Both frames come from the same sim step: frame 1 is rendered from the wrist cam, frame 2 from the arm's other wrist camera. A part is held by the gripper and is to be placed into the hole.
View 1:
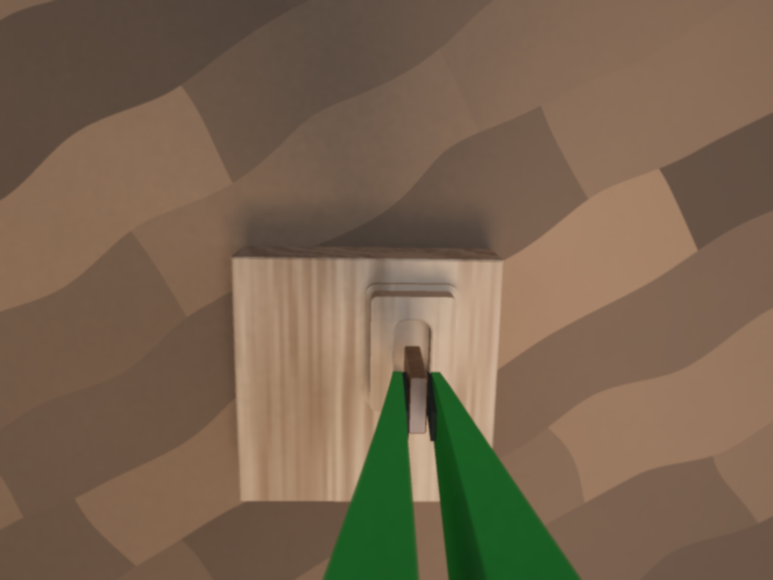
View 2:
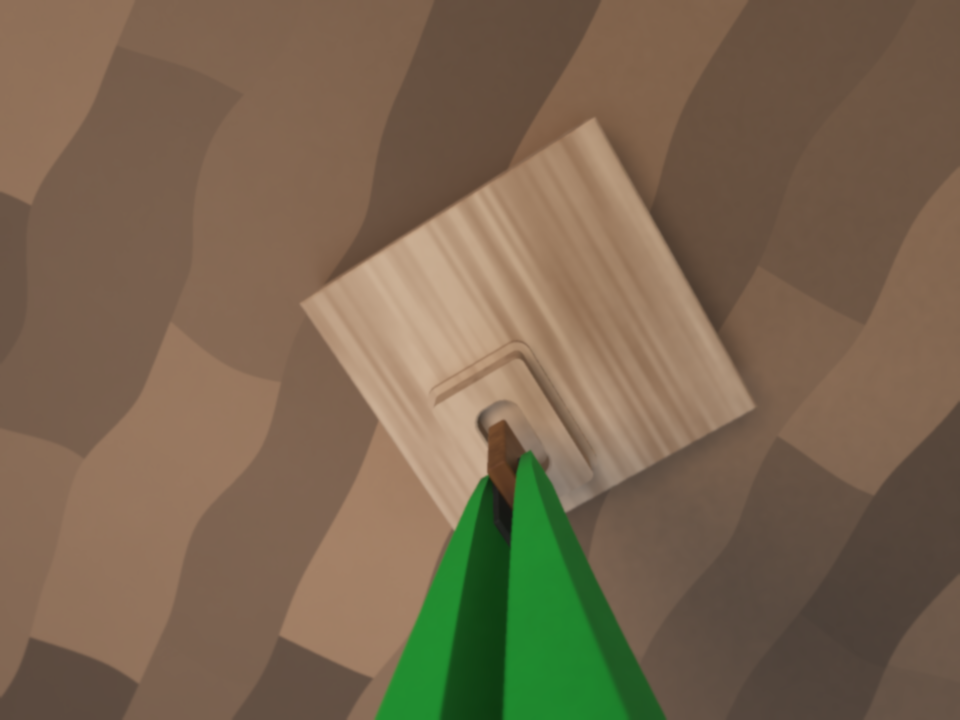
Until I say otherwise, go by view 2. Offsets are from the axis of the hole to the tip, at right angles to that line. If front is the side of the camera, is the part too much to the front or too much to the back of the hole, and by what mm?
Too much to the front, 2 mm.
